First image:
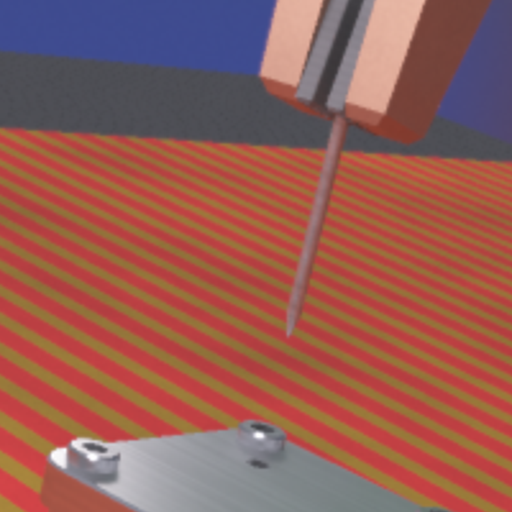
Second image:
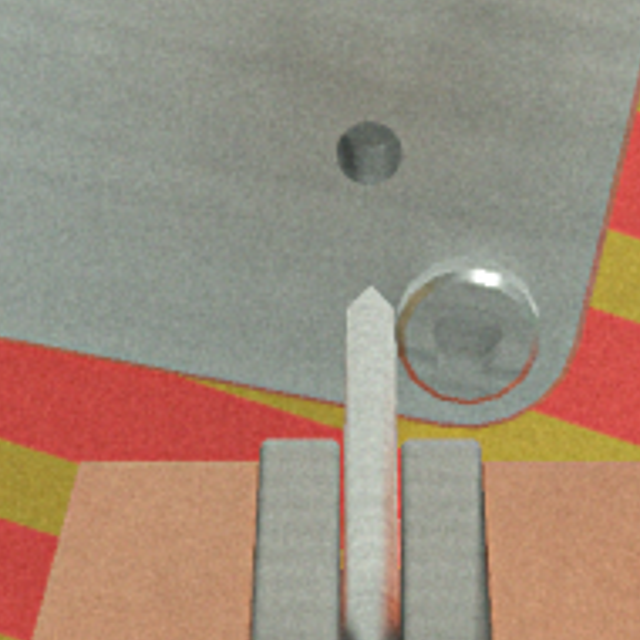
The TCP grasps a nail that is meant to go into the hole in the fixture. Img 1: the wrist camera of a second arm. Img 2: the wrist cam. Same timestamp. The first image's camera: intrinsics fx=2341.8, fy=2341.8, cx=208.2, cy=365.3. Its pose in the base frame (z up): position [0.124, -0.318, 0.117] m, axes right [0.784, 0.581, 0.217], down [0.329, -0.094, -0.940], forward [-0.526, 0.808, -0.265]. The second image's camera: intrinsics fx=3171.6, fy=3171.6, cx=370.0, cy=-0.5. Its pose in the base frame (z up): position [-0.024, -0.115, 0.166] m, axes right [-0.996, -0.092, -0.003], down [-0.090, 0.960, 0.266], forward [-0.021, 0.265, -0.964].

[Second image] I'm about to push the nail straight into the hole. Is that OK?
Yes. It's lined up and straight, so push it straight in.
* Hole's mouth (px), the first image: (257, 464)
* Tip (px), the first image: (288, 336)
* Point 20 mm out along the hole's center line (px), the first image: (292, 318)
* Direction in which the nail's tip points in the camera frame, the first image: [-0.23, 0.94, 0.24]
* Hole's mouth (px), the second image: (369, 153)
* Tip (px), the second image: (370, 290)
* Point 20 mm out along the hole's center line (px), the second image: (367, 308)
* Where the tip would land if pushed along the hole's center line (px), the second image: (371, 156)
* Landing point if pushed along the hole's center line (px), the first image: (257, 463)
